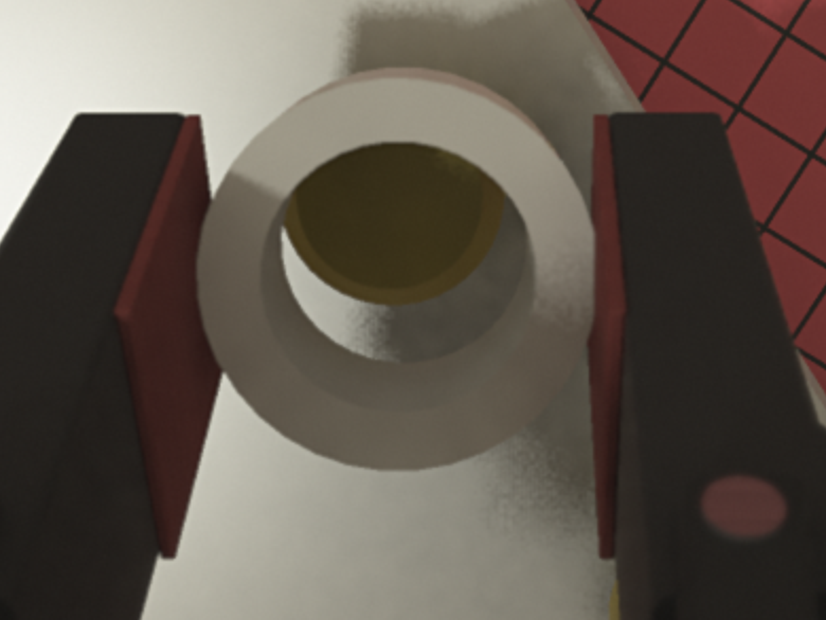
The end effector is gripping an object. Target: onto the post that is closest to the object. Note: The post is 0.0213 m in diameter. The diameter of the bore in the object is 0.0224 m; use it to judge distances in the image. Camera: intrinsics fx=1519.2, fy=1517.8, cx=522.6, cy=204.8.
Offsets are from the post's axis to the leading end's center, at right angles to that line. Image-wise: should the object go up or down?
Up

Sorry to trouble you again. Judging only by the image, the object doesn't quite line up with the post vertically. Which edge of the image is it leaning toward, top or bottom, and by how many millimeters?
Bottom, 3.9 mm

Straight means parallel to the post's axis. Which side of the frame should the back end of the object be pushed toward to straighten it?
Left

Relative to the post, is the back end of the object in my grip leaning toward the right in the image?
Yes

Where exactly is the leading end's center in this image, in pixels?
(404, 244)

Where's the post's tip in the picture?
(389, 197)

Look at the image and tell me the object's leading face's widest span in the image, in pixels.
354

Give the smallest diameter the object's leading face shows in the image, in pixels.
345

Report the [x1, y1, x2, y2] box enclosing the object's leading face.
[226, 67, 580, 414]

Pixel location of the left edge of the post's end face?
(296, 197)

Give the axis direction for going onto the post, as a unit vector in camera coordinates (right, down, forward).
[0.00, -0.14, 0.99]

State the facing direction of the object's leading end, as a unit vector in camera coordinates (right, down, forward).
[-0.05, -0.14, 0.99]

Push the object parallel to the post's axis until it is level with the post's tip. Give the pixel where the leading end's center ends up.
(406, 239)

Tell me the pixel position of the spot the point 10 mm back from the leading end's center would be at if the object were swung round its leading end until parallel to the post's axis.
(395, 263)
